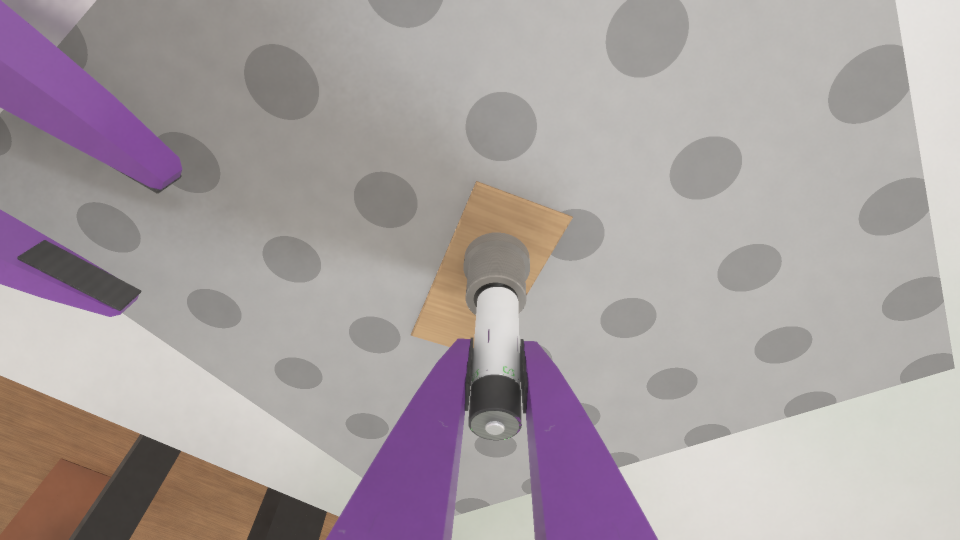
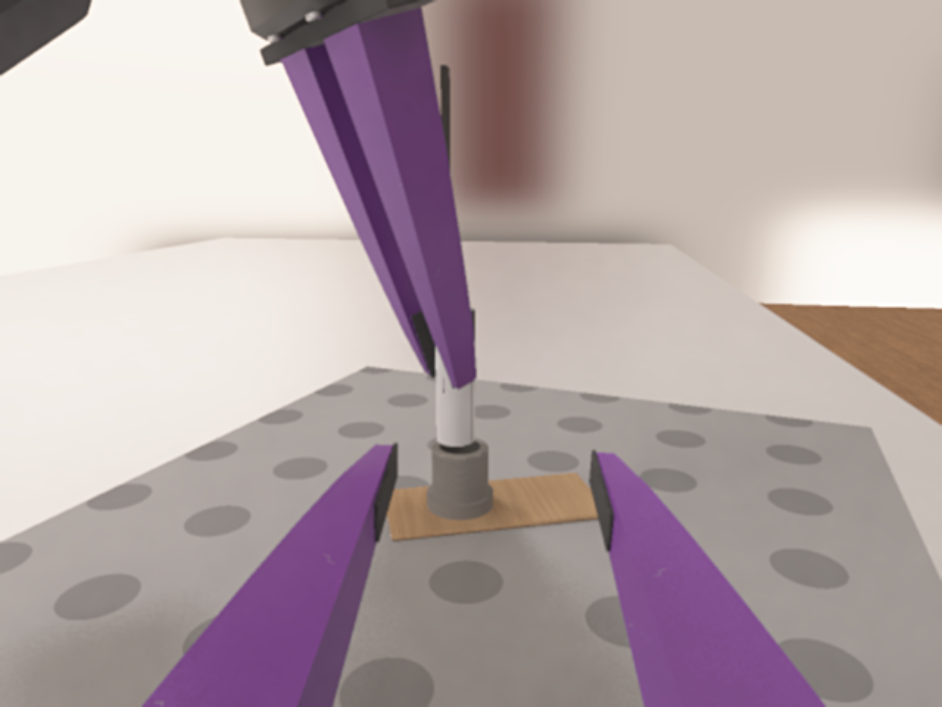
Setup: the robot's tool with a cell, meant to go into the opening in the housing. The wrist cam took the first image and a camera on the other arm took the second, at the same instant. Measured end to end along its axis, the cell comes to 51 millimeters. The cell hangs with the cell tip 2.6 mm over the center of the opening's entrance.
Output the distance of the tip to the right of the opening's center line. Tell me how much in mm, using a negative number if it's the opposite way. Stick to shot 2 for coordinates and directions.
-1.5
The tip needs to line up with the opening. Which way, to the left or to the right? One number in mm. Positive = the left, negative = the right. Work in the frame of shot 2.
-1.5
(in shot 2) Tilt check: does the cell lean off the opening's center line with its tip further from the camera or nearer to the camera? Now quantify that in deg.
0.0°
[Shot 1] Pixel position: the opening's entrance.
(495, 299)
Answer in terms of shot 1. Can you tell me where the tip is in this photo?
(497, 302)
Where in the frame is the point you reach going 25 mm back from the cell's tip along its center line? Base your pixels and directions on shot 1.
(496, 355)
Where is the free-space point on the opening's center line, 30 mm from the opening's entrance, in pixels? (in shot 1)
(494, 364)
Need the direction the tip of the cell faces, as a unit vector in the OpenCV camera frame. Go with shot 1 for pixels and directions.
[0.04, -0.61, 0.79]
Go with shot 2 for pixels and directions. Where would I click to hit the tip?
(455, 439)
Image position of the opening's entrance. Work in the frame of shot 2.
(460, 446)
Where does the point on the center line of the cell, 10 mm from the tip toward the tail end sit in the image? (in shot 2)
(455, 414)
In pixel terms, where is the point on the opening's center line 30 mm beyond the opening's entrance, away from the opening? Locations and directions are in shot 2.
(459, 369)
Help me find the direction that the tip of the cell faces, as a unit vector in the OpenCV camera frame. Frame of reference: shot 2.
[0.00, 0.97, 0.25]
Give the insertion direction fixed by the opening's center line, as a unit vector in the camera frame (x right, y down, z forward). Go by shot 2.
[0.00, 0.97, 0.25]
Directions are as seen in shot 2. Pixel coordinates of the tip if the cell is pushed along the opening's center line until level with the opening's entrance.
(456, 446)
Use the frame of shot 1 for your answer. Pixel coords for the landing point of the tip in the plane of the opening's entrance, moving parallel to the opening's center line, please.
(497, 297)
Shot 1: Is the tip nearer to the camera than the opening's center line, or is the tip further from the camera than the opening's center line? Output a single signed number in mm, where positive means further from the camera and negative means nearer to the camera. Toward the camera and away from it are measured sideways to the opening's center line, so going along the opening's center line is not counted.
-1.4
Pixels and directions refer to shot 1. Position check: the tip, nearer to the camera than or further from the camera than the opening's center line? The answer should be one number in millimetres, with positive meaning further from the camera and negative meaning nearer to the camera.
-1.4
